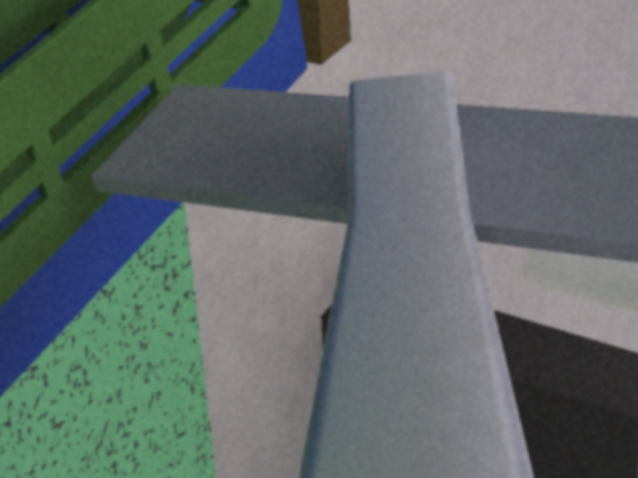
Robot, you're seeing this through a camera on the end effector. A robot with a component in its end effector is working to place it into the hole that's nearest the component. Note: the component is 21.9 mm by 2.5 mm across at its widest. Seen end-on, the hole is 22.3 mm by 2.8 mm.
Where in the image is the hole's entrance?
[111, 129]
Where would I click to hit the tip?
[138, 135]
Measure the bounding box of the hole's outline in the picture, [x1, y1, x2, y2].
[59, 78, 159, 183]
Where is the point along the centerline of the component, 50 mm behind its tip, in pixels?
[470, 168]
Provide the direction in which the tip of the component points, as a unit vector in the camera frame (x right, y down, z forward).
[-0.84, -0.04, 0.55]
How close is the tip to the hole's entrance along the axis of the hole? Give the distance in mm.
4.6 mm
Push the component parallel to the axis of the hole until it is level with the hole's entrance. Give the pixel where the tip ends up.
[112, 128]
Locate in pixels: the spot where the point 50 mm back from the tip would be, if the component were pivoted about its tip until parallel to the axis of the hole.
[469, 222]
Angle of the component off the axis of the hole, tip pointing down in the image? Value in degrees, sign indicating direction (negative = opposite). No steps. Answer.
7.1
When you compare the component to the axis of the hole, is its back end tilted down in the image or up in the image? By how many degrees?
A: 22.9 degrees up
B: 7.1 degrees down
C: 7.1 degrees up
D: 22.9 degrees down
C
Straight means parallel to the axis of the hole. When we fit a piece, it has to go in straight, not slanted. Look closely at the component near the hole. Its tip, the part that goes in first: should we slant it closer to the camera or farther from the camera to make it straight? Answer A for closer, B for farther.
A
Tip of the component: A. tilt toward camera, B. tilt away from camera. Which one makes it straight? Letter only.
A
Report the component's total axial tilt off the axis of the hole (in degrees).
7.8 degrees
